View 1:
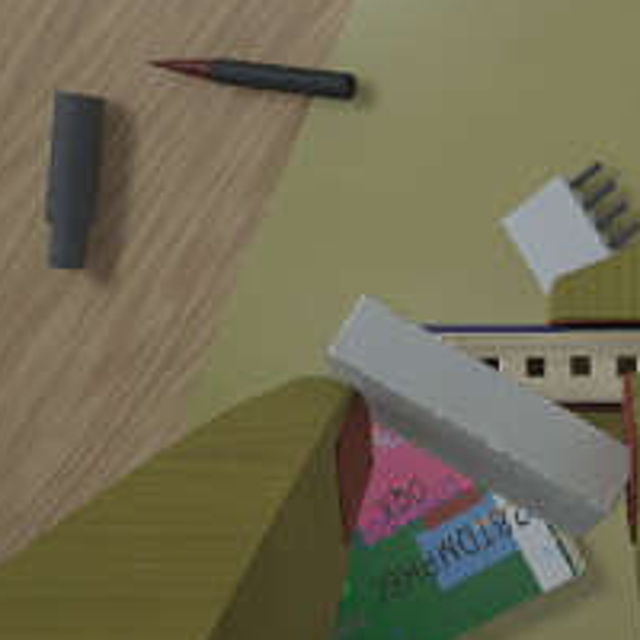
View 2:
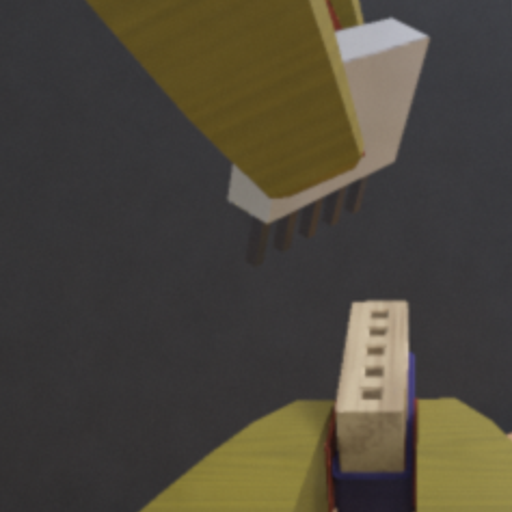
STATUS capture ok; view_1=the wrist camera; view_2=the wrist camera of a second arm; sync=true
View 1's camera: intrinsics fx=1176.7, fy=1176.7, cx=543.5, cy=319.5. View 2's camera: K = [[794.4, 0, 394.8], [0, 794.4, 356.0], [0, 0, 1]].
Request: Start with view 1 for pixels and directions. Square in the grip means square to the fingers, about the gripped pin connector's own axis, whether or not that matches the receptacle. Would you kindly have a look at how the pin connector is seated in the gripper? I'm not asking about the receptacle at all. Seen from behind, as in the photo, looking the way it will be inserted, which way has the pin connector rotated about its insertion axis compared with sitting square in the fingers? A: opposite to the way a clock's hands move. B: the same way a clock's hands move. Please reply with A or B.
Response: B

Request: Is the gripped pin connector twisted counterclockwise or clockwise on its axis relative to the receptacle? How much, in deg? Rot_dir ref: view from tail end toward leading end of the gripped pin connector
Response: Clockwise, 30.3 deg

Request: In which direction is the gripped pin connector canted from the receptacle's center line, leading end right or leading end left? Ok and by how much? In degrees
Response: Left, 9.6 deg

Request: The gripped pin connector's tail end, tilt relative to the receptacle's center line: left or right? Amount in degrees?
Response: Right, 9.6 deg

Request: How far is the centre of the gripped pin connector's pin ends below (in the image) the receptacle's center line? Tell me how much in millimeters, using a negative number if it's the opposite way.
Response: 14

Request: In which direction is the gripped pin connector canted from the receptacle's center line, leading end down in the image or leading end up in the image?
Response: Down

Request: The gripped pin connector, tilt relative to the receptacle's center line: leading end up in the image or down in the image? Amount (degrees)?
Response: Down, 16.7 deg

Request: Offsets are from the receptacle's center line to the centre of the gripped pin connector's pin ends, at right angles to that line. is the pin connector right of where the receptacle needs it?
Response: no

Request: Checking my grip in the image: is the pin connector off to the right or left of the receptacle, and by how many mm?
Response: Left, 11 mm
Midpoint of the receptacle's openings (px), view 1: (535, 367)
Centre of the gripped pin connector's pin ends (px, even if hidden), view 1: (460, 458)
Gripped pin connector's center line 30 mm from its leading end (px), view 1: (479, 417)
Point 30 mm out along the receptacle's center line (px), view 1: (530, 374)
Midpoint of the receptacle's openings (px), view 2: (375, 350)
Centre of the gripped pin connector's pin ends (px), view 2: (306, 234)
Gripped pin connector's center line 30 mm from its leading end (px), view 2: (337, 92)
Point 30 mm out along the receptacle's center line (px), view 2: (368, 206)
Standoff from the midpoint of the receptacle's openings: 20 mm
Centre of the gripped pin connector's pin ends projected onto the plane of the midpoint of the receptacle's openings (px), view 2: (314, 324)
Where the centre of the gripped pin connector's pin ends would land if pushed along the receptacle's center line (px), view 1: (471, 445)

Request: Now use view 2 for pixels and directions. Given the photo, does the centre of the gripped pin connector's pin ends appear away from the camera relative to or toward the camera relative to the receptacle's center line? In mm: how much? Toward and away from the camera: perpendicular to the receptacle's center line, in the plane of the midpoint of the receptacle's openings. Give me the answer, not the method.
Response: Away, 13 mm
